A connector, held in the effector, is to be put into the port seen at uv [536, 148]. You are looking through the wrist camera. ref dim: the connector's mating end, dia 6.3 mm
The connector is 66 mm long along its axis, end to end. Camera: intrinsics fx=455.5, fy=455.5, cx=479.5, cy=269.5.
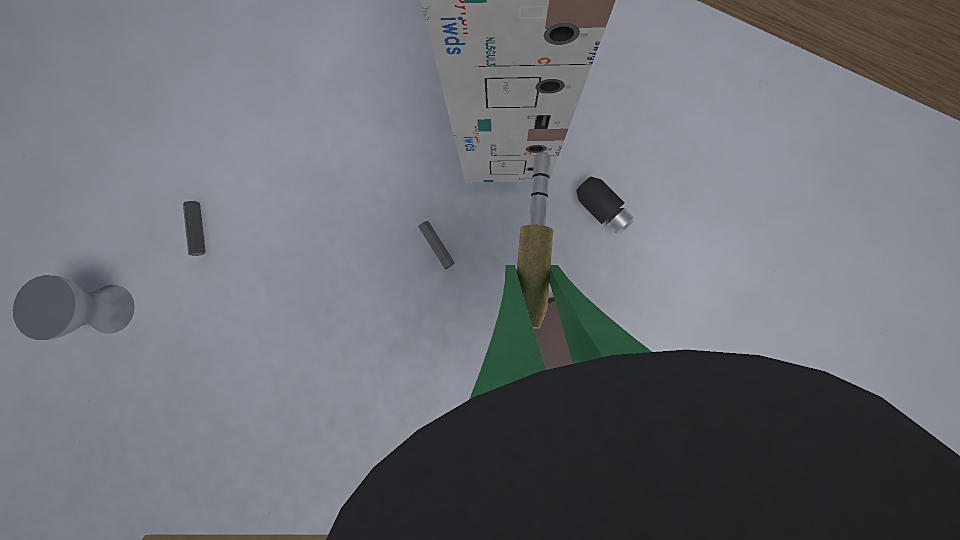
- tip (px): x=542, y=154
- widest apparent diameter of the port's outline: 15 px
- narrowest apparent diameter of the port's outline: 5 px
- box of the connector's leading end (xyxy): [537, 151, 548, 157]
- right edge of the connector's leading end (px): x=548, y=154
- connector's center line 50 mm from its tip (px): x=532, y=282
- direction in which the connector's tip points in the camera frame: [0.10, -0.98, 0.19]
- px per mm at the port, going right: 2.2
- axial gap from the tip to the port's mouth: 15.1 mm
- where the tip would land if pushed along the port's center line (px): x=542, y=116
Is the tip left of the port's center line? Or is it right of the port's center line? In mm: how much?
right, 2.7 mm
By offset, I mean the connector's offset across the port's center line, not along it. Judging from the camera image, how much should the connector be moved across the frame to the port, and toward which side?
2.7 mm toward the left
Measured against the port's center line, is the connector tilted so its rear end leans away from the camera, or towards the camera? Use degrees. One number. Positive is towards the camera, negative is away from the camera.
+6
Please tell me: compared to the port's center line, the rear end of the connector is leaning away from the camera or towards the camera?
towards
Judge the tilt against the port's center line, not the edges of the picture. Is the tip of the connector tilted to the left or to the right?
The tip is tilted to the right.
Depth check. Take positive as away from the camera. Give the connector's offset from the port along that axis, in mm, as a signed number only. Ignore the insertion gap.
-33.3
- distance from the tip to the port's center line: 33.4 mm
